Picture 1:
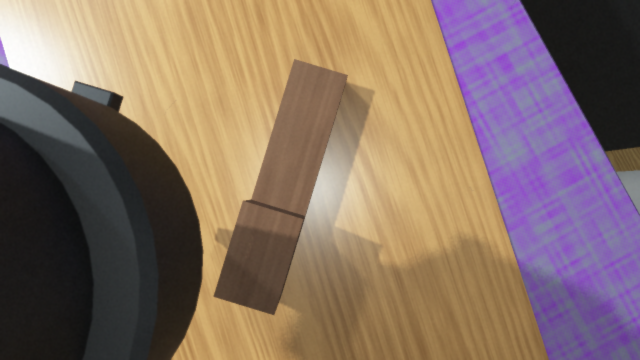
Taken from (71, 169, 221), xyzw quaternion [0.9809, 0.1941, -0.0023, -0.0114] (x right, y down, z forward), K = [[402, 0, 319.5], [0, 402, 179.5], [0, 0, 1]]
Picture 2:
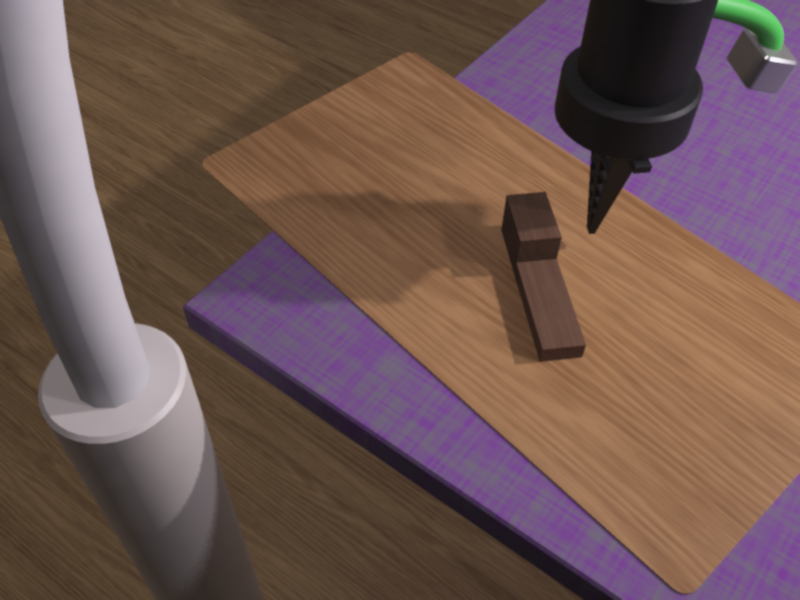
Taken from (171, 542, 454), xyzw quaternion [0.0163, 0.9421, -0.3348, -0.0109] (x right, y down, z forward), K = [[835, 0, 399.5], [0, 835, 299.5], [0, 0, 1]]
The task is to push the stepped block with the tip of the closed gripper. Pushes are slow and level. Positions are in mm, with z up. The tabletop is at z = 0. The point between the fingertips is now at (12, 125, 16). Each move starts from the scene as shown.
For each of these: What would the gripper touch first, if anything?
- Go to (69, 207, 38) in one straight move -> Nothing
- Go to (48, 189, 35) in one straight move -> Nothing
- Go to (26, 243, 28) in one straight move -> Nothing
